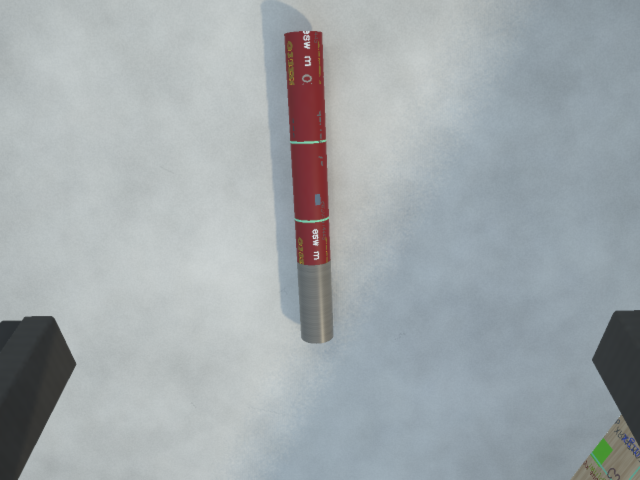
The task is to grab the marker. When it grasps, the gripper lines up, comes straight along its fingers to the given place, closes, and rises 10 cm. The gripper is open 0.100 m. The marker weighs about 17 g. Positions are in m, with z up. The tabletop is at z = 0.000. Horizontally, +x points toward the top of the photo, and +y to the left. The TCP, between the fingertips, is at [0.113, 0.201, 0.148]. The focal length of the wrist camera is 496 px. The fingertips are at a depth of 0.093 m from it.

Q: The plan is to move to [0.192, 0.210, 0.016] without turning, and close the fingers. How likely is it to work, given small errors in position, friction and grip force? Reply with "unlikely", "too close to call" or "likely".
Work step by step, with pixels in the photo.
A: Open fingertips: [181, 5] and [432, 0]
Their height above the table: 0.016 m
Way in: clear.
Between the pads: nothing. They close 0.004 m to the side of it.
Answer: unlikely
